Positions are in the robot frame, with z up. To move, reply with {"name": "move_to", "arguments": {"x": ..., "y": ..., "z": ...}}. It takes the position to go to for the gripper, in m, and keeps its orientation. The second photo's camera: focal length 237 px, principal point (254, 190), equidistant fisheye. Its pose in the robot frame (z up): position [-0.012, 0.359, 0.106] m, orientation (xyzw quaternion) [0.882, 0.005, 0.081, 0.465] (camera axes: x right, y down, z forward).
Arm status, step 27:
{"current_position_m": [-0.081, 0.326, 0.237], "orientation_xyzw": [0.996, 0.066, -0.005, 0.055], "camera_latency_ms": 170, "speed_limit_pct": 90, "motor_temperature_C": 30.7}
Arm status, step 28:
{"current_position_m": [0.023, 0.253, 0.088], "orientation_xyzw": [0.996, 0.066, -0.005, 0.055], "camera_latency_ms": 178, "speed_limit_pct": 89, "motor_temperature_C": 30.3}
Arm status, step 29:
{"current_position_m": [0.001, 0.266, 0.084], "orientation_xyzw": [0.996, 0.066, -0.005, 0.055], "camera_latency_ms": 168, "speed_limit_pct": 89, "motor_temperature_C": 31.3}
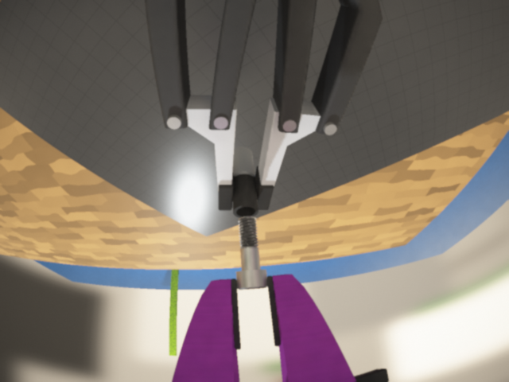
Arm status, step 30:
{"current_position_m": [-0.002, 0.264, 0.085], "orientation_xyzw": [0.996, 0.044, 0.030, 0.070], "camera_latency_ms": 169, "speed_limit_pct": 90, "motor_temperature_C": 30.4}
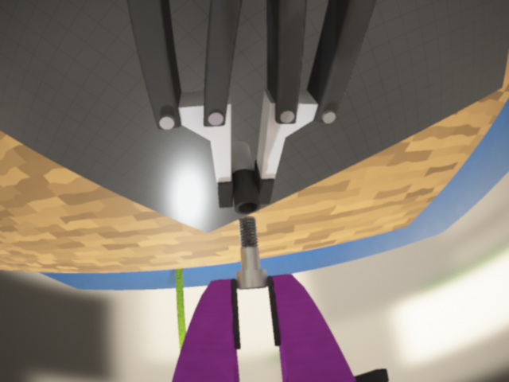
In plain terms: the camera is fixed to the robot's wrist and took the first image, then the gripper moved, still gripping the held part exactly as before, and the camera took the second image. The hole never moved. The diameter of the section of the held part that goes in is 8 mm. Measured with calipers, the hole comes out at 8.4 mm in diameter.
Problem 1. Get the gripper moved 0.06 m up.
{"name": "move_to", "arguments": {"x": -0.002, "y": 0.264, "z": 0.145}}
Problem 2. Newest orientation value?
[0.996, 0.044, 0.030, 0.070]
